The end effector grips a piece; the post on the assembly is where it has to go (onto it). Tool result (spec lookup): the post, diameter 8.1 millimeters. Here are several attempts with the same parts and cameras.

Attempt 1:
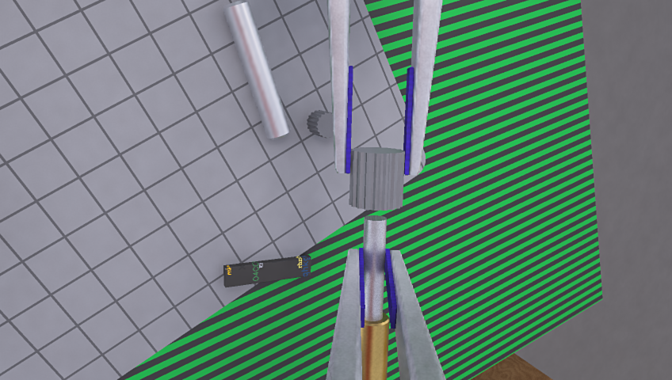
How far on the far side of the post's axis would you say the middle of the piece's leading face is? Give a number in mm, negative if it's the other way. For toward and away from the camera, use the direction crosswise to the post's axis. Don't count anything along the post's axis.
0.0

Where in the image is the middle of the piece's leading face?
[375, 204]

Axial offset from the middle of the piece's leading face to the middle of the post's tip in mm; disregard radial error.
5.0 mm

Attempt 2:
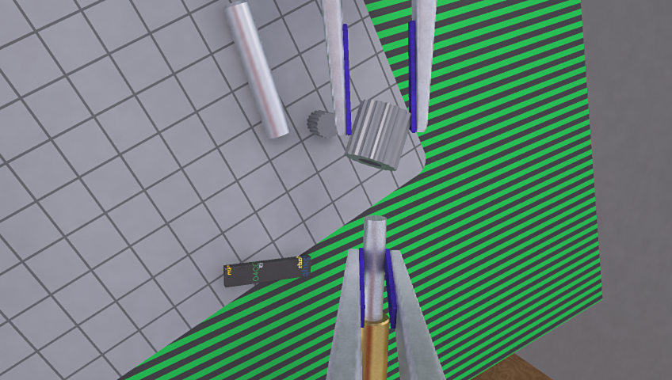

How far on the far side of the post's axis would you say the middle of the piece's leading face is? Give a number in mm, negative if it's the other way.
-2.8

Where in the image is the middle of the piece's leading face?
[370, 162]

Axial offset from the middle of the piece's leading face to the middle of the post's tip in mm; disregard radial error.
20.4 mm

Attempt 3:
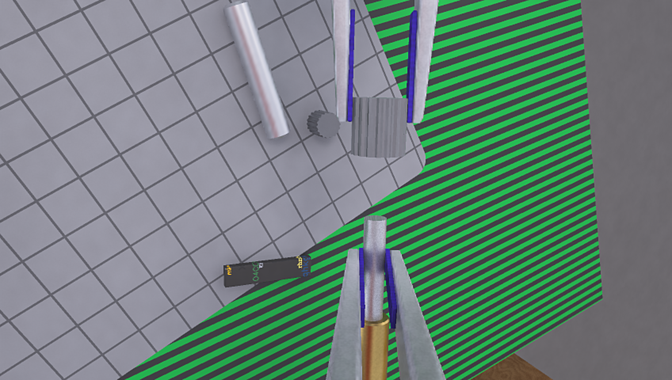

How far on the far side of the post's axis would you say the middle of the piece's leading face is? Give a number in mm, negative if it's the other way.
0.0

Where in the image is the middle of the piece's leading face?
[377, 154]

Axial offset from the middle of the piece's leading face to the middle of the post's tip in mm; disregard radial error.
23.0 mm

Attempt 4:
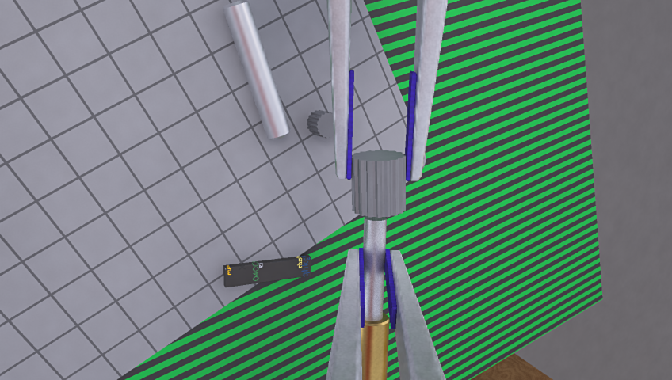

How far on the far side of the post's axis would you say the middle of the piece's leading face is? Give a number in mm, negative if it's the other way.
-0.7

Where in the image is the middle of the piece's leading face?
[378, 209]

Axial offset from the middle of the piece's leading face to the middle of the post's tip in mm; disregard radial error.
3.5 mm

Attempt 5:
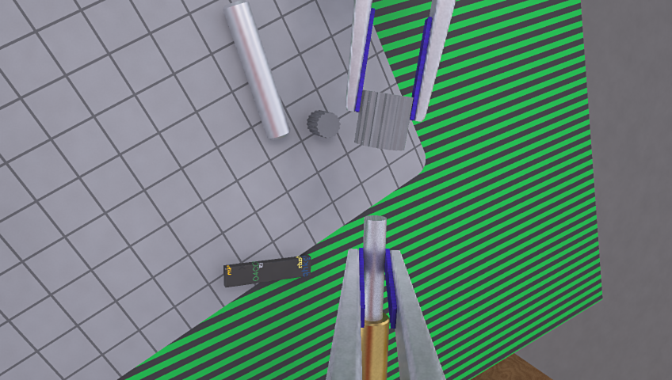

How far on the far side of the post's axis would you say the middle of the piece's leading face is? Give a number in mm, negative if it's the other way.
13.4

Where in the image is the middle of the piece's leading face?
[379, 145]

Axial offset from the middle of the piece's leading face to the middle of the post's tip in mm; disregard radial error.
24.5 mm

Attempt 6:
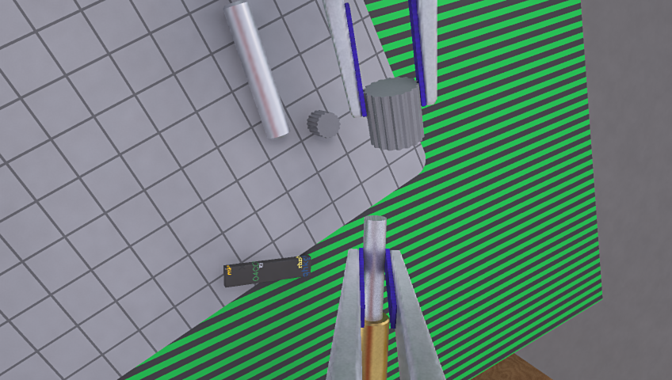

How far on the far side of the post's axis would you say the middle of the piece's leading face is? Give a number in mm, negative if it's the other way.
5.0

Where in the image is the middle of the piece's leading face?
[397, 138]

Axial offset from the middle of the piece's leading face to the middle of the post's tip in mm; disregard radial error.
28.2 mm

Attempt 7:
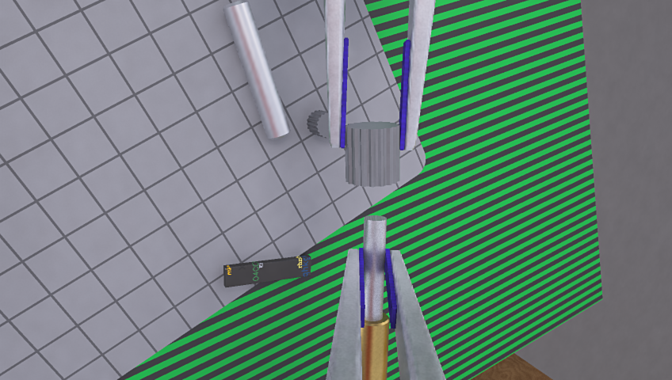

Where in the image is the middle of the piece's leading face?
[372, 180]

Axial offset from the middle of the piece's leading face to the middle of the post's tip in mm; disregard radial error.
13.8 mm

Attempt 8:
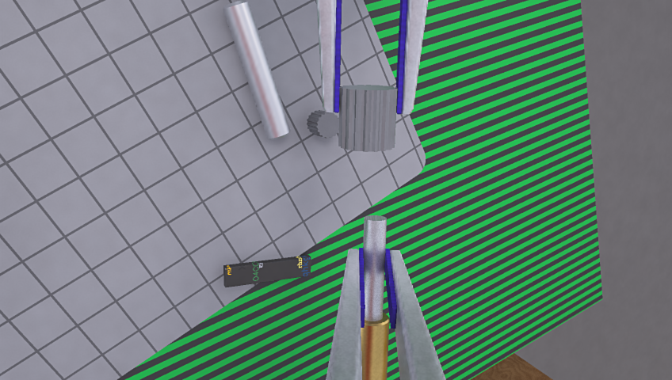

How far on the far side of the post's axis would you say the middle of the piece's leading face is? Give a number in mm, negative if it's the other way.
-5.8

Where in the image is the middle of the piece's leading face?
[366, 145]

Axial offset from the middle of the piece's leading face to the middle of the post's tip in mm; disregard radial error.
26.5 mm
